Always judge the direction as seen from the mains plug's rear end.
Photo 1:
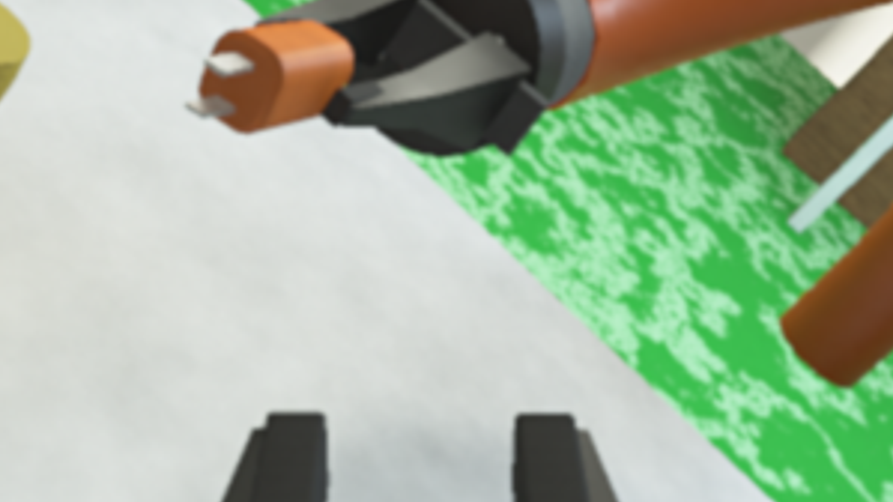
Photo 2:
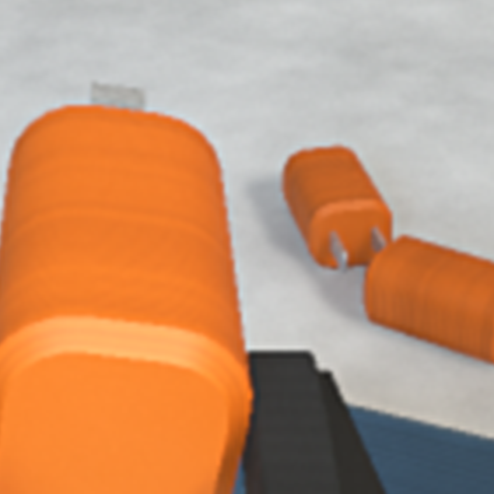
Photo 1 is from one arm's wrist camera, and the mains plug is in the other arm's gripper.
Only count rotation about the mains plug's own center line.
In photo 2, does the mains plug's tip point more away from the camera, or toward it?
Away
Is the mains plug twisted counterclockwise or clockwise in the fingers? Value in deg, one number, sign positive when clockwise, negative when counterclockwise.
+8
